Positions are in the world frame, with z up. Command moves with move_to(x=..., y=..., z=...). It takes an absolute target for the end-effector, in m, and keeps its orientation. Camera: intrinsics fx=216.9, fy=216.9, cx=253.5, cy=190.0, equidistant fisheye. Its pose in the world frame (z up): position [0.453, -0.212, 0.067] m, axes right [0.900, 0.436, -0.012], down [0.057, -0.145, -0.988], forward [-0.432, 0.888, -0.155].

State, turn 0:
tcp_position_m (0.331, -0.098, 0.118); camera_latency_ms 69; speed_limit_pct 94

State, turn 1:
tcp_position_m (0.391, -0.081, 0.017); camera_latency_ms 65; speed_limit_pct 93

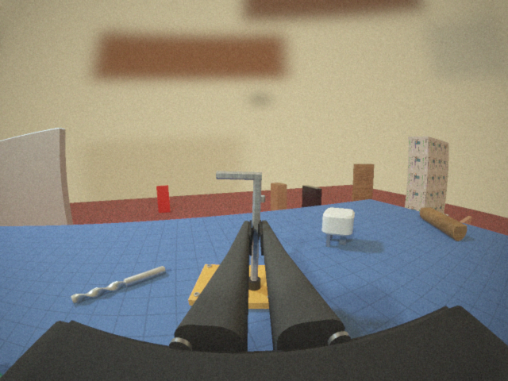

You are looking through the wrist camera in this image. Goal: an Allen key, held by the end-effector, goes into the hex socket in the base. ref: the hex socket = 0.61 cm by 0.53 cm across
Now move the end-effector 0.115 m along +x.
move_to(x=0.506, y=-0.081, z=0.017)

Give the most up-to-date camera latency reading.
65 ms
